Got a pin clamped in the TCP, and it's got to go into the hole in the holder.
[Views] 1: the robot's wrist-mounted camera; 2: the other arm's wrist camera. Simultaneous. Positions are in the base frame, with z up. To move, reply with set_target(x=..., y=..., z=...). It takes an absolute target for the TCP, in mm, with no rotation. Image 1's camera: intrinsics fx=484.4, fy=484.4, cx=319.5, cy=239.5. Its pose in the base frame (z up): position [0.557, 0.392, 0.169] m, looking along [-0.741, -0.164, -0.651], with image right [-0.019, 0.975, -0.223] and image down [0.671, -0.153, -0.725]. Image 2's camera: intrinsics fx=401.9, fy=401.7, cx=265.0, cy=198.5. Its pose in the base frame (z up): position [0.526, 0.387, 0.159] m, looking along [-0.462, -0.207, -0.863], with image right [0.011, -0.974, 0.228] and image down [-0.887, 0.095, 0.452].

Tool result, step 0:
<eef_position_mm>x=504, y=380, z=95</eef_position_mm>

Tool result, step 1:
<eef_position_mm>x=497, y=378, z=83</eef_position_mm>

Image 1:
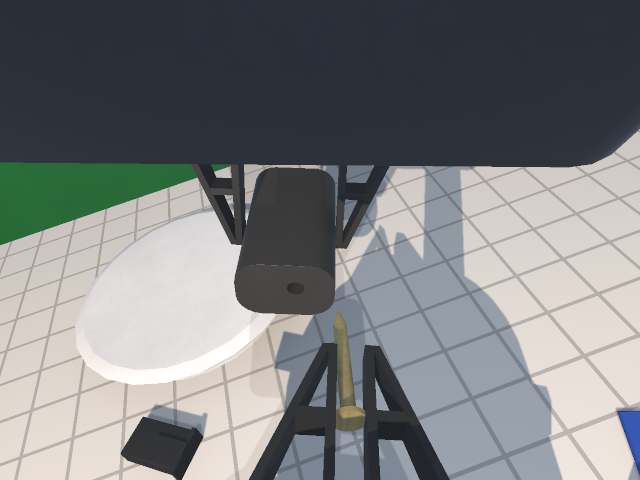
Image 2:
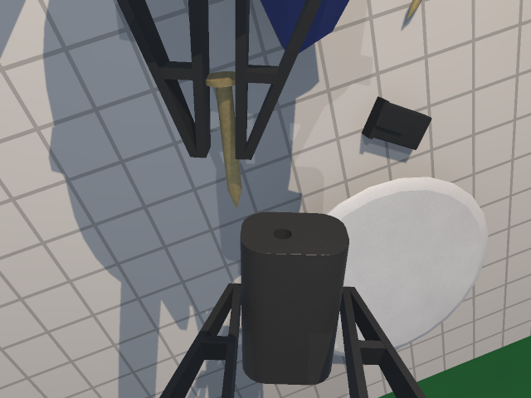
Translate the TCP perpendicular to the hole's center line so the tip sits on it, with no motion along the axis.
set_target(x=497, y=368, z=85)
